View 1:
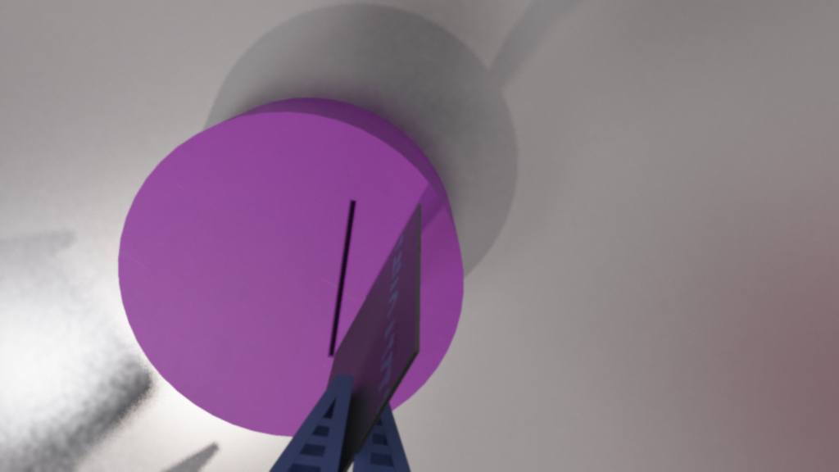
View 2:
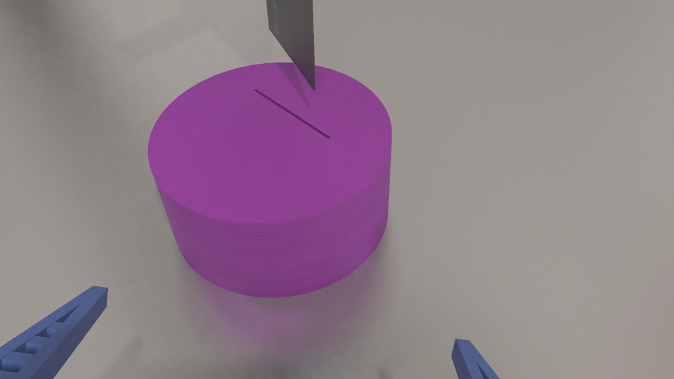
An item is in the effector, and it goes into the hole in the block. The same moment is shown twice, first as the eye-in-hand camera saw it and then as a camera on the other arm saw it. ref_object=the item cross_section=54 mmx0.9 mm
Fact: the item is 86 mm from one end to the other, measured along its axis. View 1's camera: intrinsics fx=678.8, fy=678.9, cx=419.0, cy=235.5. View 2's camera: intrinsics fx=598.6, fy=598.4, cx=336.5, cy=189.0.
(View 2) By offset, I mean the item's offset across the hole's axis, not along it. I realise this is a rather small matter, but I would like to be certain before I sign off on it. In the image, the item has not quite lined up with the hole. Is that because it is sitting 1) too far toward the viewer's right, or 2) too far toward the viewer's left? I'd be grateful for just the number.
1
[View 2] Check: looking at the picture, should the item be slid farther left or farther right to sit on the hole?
Farther left
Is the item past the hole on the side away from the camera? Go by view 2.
Yes
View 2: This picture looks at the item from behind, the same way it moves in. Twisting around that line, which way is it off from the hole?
Clockwise.
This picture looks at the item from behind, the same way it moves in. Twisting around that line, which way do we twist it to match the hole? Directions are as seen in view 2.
Counterclockwise.
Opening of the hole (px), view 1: [342, 281]
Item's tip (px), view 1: [376, 281]
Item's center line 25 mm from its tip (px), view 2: [287, 11]
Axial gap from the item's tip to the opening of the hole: 20.7 mm
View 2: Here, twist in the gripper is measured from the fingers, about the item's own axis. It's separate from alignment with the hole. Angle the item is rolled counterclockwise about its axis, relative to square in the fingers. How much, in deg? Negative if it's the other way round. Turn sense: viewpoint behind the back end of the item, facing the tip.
-18.7
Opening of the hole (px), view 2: [290, 111]
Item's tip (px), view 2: [290, 57]
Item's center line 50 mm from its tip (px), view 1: [362, 367]
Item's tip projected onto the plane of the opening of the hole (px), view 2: [294, 93]
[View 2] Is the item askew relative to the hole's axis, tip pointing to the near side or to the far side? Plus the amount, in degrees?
Far side, 2.5°
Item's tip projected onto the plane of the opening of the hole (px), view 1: [380, 259]
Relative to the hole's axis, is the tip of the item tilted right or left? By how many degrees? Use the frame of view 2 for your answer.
Left, 1.4°
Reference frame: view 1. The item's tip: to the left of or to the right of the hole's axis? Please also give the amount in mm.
Right, 10.5 mm
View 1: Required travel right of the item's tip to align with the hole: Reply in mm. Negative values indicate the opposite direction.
-10.5
